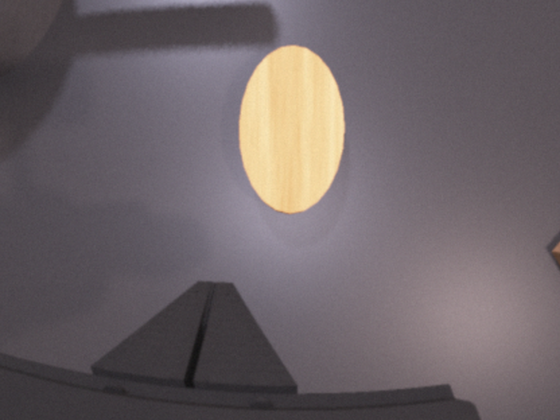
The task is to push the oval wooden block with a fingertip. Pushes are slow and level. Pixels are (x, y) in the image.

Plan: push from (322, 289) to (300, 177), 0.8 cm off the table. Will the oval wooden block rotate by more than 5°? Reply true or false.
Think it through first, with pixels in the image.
In the image, it goes mostly up.
The center of mass is at (291, 130).
The push's line passes through the center of mass.
Pushing up, through the center of mass, slides it with almost no turn.
Answer: false
